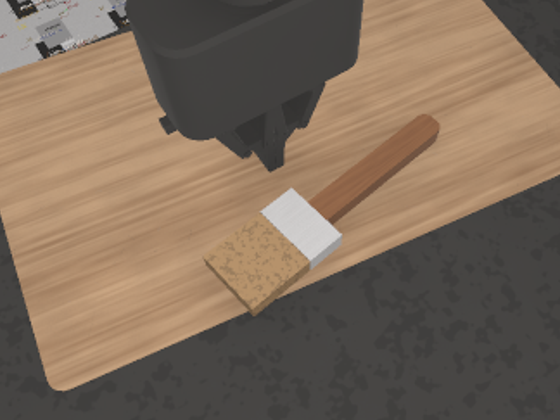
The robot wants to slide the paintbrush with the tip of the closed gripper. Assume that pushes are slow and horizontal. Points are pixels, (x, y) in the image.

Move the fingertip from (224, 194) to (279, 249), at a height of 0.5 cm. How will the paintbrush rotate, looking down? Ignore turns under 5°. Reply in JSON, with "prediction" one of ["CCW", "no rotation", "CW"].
{"prediction": "CCW"}
